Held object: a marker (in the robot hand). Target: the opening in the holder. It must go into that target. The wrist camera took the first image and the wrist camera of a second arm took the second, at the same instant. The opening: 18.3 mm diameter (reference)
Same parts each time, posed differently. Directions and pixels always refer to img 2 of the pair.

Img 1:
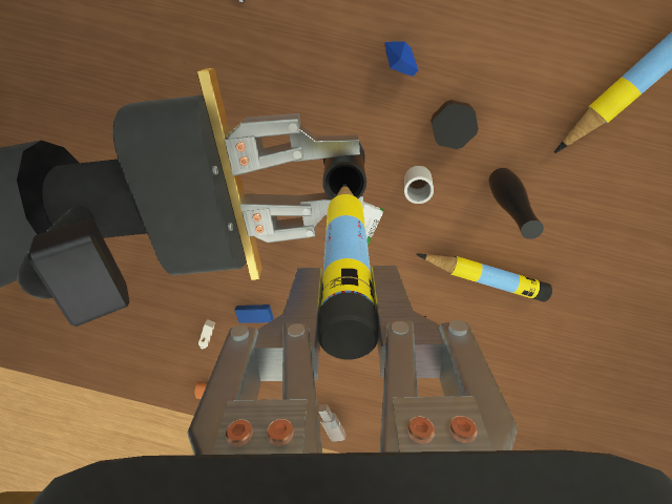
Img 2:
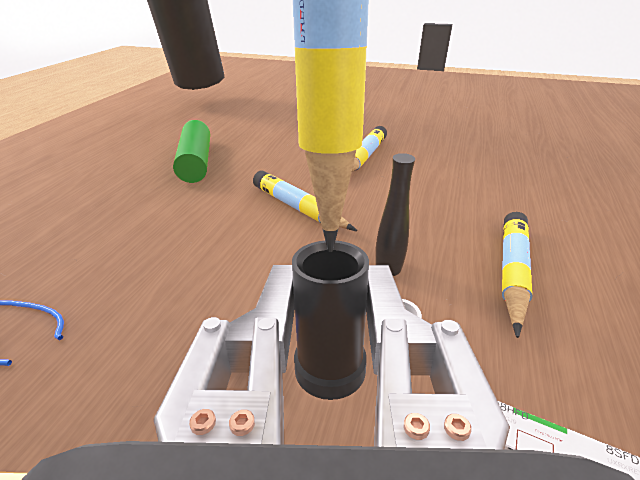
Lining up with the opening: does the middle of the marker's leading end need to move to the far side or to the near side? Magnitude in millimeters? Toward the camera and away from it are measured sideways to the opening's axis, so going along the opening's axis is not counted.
0.0 mm
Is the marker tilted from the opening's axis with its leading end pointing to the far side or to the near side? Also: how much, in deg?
0°
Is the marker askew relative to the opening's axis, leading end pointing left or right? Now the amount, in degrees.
0°
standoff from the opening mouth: 3.6 mm

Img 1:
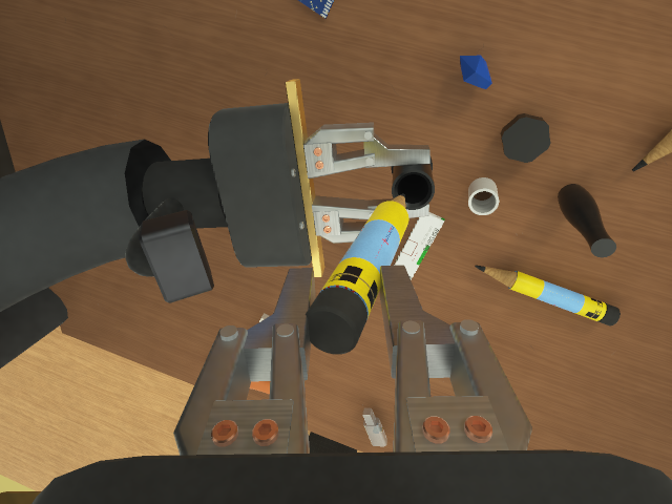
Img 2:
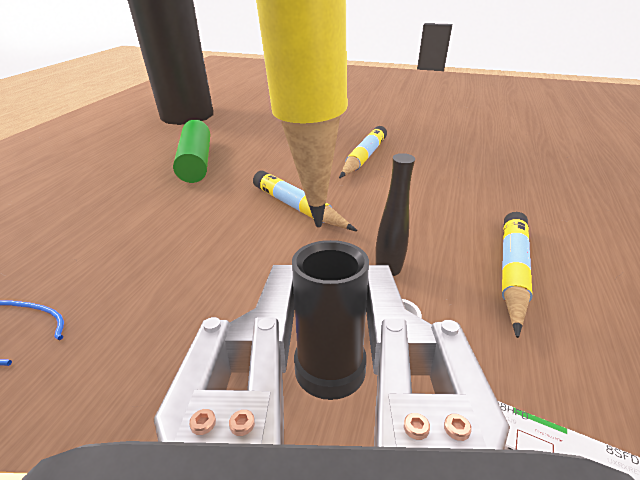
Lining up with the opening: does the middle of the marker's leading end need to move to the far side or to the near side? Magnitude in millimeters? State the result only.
far side, 5.4 mm
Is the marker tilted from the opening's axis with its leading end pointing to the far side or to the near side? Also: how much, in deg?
far side, 10°
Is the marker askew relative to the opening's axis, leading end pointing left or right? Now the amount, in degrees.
right, 3°
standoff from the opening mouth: 15.7 mm

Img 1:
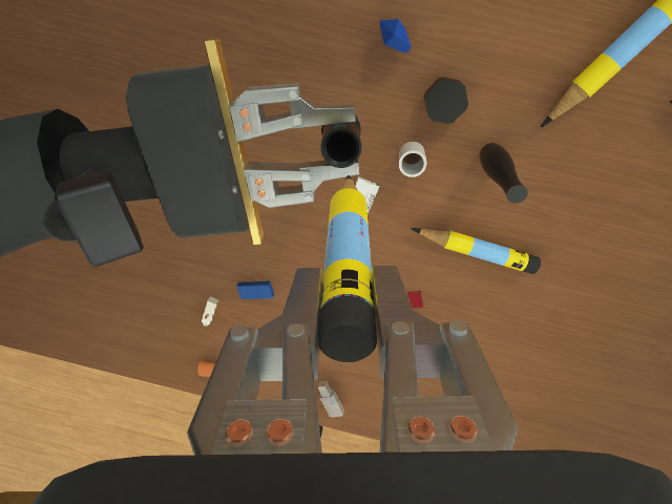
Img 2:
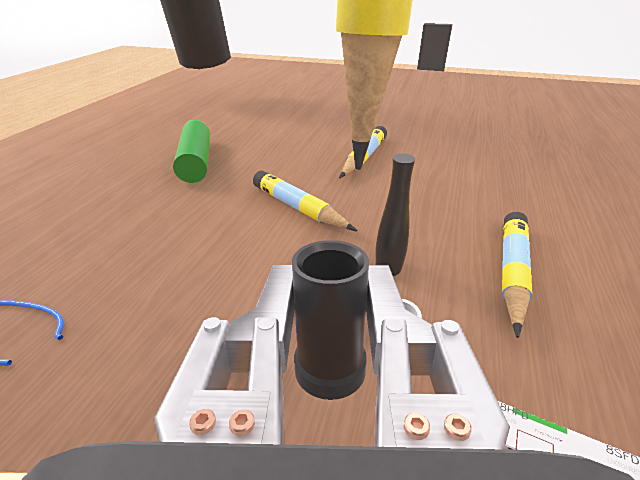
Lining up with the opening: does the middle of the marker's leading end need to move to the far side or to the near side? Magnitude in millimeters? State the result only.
near side, 3.6 mm
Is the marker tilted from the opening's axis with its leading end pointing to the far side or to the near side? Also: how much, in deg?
far side, 1°
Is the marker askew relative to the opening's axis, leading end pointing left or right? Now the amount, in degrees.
left, 3°
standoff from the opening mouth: 29.7 mm

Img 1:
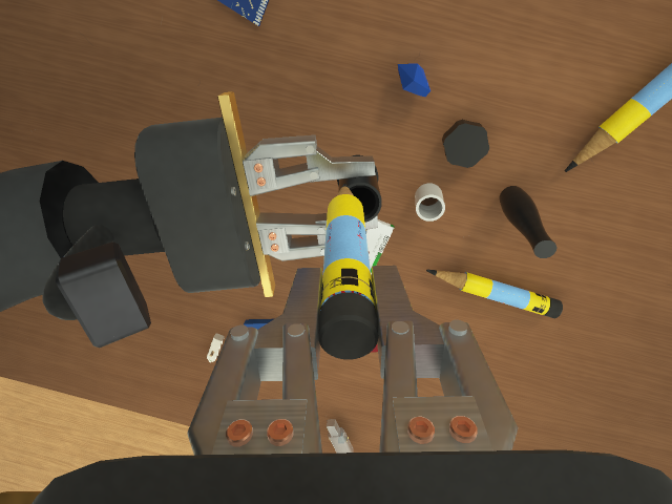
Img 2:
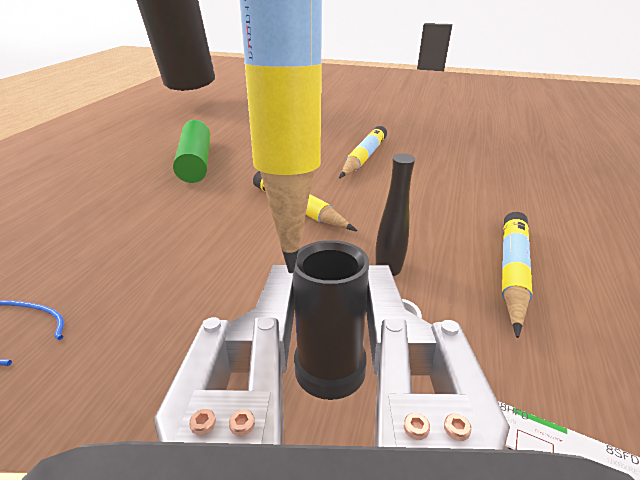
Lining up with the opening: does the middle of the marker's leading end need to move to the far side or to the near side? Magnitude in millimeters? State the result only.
far side, 6.9 mm
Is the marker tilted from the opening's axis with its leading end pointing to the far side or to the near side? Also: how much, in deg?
0°
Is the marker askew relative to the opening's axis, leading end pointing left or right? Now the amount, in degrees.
left, 1°
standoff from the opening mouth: 0.8 mm

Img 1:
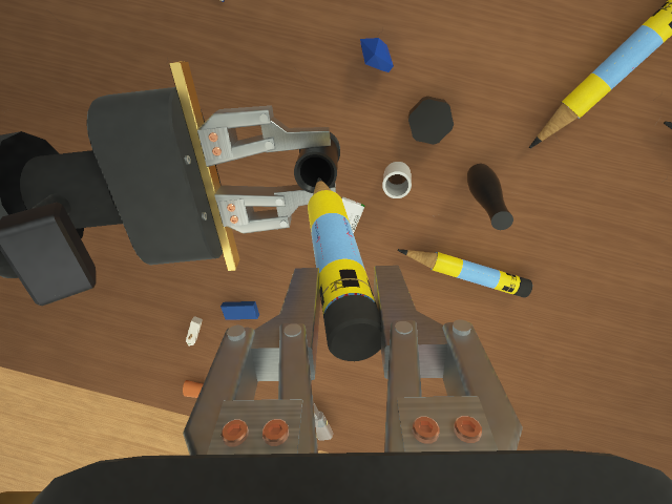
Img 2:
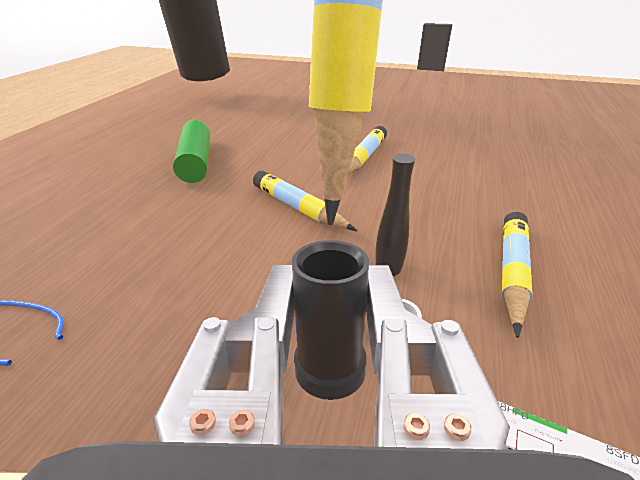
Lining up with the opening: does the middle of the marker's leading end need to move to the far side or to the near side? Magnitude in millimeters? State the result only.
near side, 2.8 mm
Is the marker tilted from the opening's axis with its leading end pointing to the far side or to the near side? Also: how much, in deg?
near side, 8°
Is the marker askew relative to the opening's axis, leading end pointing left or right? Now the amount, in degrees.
left, 4°
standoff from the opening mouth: 11.7 mm
